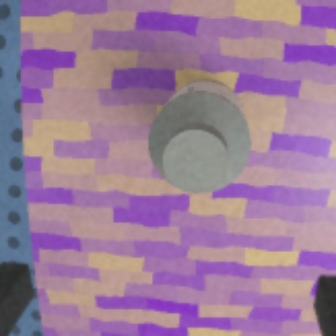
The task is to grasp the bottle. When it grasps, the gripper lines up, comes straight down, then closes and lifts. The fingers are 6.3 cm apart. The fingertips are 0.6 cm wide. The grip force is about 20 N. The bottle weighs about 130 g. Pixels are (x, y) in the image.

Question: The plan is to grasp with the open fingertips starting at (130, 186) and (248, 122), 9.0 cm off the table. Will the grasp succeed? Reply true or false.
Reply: true
